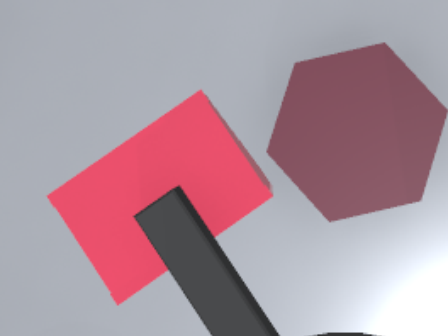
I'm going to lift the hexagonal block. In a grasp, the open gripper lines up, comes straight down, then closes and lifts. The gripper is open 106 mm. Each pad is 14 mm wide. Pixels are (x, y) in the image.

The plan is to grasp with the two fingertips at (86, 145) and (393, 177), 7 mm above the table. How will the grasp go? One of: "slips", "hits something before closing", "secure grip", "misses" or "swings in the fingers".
hits something before closing
